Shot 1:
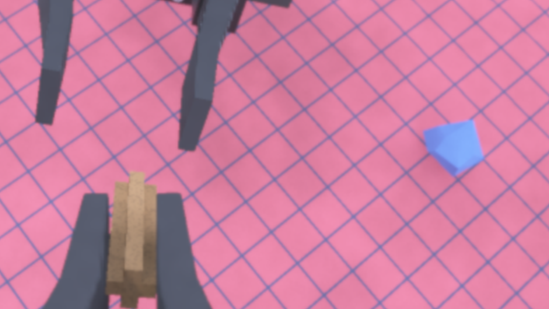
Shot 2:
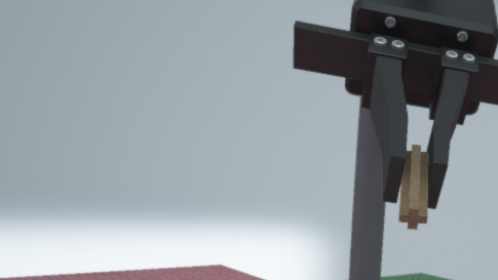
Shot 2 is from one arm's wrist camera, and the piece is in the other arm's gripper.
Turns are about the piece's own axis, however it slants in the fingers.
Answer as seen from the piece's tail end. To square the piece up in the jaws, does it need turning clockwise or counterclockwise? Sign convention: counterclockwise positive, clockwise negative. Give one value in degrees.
7
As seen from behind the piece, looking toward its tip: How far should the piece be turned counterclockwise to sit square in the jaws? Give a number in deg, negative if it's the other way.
7
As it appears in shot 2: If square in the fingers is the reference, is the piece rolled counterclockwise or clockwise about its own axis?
counterclockwise
